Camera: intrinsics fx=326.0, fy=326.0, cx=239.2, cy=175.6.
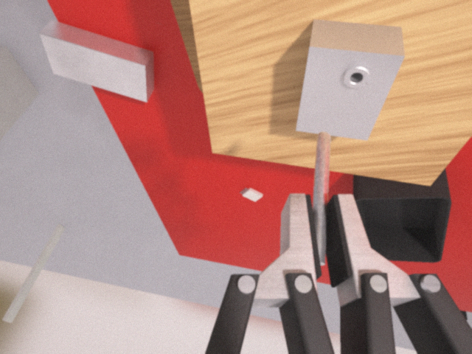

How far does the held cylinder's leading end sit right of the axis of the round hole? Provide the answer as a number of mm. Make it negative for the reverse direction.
-11.3
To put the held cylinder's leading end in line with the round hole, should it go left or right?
Right
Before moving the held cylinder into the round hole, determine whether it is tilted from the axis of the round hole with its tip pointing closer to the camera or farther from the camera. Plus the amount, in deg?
8° closer
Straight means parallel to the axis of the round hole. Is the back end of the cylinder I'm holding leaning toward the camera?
No.
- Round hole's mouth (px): [356, 78]
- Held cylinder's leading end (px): [324, 132]
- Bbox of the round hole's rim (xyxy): [349, 73, 362, 83]
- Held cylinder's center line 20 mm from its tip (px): [321, 179]
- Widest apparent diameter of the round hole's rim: 13 px
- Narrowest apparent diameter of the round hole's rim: 10 px
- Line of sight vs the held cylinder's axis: 55°
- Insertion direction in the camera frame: [0.21, -0.81, 0.55]
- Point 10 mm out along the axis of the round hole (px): [356, 94]
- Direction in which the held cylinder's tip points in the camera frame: [0.16, -0.88, 0.44]
